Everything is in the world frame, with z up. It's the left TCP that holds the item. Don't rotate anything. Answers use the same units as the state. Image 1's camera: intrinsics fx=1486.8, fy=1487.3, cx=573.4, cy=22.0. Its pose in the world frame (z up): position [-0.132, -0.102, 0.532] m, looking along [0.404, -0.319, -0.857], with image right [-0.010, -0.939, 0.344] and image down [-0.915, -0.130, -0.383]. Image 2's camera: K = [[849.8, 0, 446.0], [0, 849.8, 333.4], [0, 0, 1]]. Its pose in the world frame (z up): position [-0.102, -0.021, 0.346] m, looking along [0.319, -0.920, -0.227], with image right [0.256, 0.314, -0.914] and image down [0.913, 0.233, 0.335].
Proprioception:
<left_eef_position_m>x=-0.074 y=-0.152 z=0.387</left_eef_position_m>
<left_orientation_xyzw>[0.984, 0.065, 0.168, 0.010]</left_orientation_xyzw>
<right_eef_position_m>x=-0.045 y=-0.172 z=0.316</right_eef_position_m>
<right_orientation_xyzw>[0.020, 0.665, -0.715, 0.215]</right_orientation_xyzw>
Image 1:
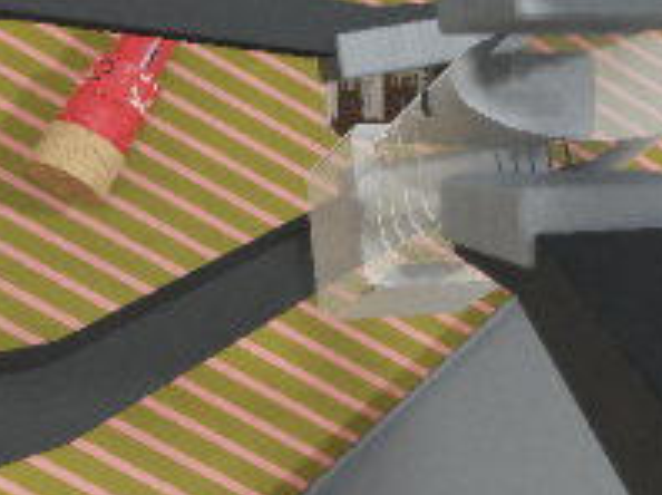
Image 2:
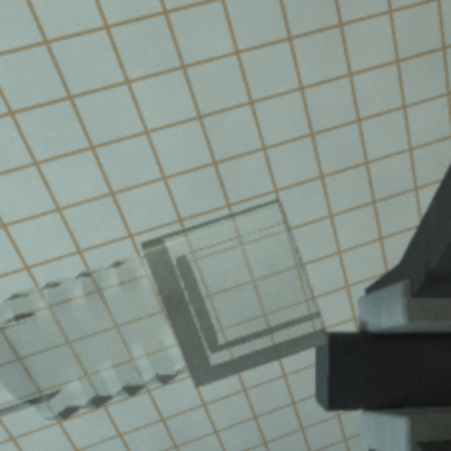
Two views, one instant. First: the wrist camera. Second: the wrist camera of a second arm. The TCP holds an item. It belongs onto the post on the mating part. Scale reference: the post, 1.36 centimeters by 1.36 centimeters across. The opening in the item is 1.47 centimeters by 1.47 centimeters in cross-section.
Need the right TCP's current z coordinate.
0.316
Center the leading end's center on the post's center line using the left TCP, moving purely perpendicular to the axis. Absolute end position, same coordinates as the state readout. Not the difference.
x=-0.052 y=-0.177 z=0.395
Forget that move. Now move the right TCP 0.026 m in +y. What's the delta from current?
x=0.000 y=0.026 z=0.000
